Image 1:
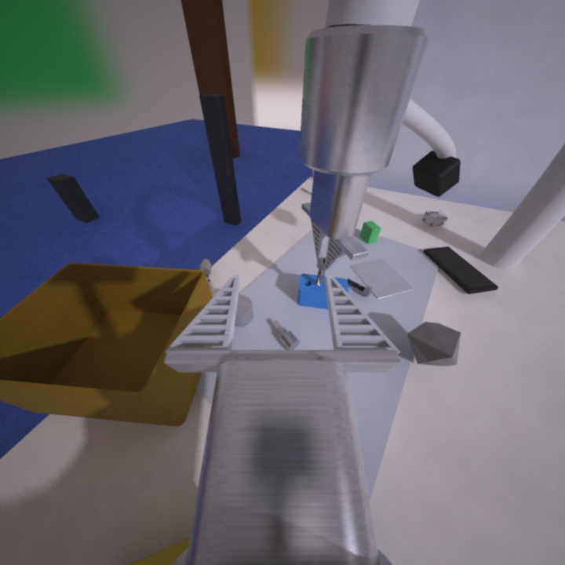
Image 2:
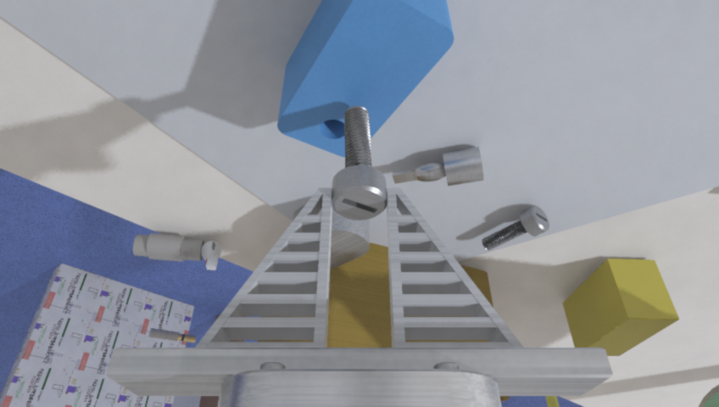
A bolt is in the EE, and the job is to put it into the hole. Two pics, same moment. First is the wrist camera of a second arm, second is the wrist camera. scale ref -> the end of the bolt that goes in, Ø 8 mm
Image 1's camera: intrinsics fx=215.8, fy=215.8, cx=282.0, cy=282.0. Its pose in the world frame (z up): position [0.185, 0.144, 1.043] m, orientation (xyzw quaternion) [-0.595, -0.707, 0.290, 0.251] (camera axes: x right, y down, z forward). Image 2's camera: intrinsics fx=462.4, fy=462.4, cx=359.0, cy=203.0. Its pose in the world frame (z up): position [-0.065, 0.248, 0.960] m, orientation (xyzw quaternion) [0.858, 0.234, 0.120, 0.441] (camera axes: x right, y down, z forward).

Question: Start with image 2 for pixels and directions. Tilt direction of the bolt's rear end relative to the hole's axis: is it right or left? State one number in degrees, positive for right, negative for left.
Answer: 1

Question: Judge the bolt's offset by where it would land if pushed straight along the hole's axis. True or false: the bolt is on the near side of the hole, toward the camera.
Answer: True

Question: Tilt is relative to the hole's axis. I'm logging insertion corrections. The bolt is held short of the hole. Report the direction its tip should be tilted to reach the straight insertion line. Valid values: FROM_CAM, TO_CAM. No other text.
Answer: TO_CAM

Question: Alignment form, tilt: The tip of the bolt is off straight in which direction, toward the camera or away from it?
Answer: The tip is off straight by 2° away from the camera.
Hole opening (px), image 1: [307, 283]
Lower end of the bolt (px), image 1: [318, 283]
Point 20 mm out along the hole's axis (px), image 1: [309, 271]
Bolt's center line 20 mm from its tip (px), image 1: [321, 271]
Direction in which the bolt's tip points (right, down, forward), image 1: [-0.05, 0.70, 0.71]
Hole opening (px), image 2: [333, 129]
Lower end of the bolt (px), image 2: [356, 114]
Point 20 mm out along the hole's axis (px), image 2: [331, 174]
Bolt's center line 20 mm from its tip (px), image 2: [358, 160]
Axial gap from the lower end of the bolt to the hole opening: 4 mm
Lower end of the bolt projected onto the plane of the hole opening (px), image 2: [356, 105]
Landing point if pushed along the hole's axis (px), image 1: [318, 285]
